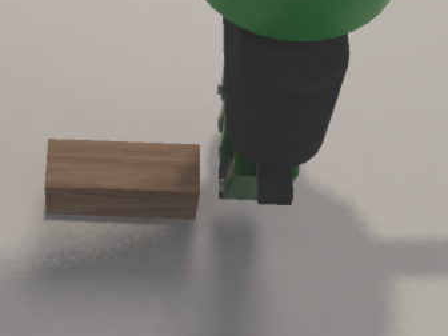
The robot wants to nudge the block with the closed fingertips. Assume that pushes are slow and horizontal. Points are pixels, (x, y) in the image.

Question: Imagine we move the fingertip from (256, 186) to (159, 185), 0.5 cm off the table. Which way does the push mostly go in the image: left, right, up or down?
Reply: left

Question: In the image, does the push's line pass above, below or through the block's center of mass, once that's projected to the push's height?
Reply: Through it

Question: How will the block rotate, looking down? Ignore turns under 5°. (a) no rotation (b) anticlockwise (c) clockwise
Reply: a
